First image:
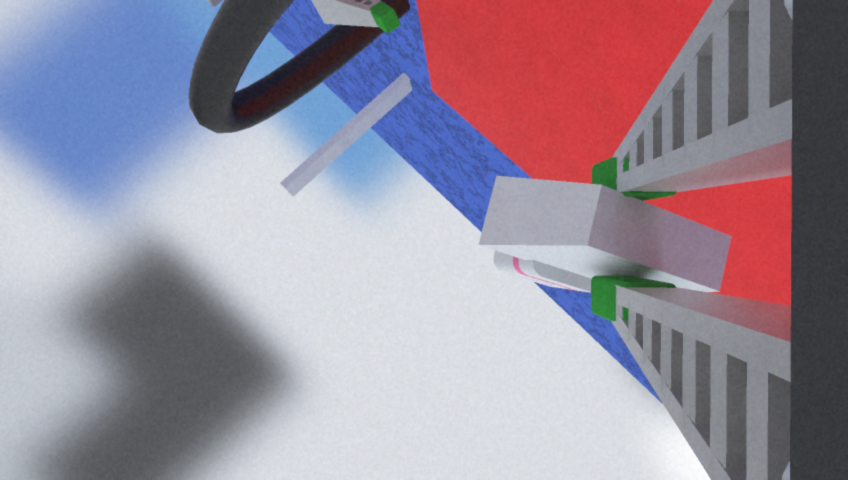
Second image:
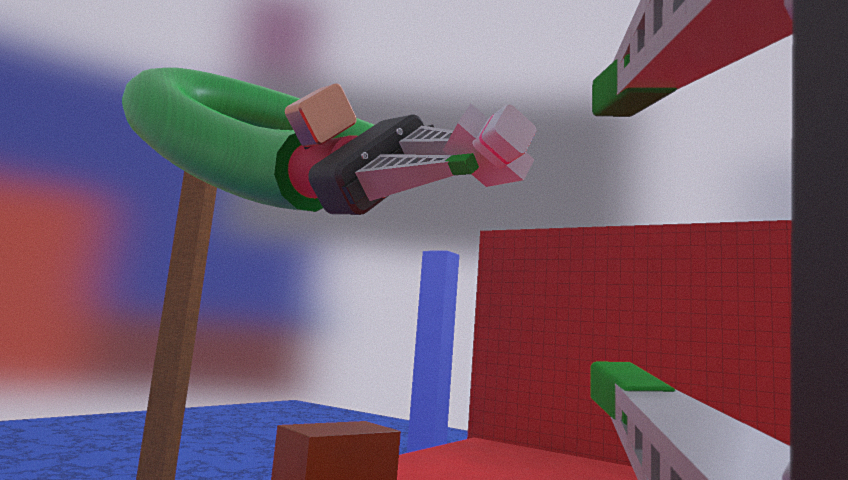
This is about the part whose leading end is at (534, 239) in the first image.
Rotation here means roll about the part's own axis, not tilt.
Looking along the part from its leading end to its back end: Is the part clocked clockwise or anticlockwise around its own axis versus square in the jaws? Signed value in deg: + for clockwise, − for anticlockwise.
-15.9
